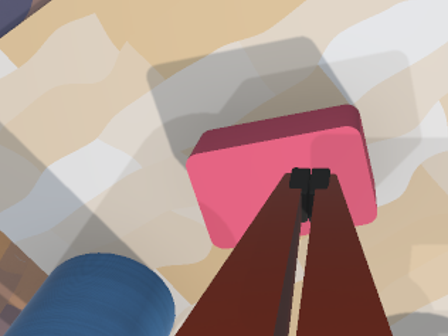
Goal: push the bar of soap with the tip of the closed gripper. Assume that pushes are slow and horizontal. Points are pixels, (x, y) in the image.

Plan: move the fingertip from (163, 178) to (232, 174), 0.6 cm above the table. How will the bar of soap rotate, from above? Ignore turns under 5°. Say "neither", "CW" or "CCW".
neither
